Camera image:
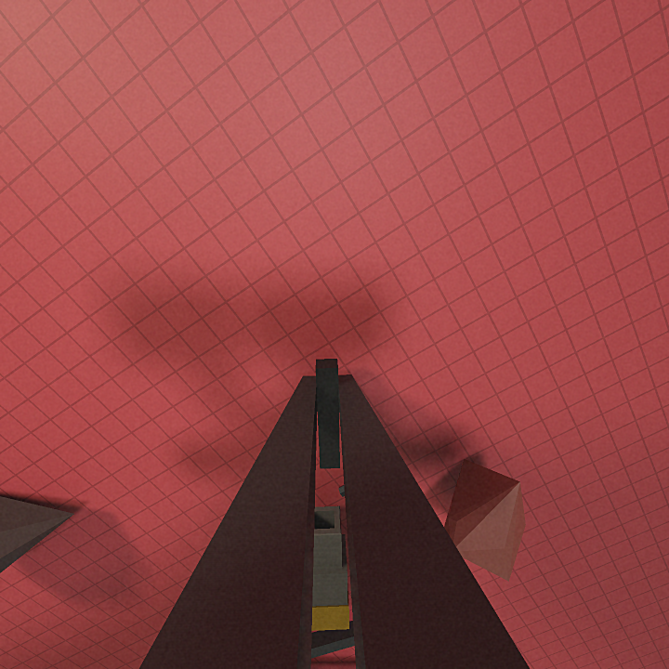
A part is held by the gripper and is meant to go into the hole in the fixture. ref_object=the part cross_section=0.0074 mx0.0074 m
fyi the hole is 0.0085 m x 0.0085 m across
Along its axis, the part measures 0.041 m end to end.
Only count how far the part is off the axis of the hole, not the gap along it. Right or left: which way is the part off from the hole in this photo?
It's off to the right.
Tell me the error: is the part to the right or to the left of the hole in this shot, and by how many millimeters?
To the right, 3.2 millimeters
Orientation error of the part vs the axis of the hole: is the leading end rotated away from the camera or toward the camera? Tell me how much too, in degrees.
0 degrees
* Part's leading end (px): [329, 461]
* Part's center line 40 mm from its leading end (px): [326, 365]
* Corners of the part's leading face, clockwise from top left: [320, 455], [339, 454], [340, 468], [319, 468]
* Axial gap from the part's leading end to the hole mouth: 29.0 mm
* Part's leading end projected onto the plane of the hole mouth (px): [331, 519]
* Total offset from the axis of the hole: 3.2 mm
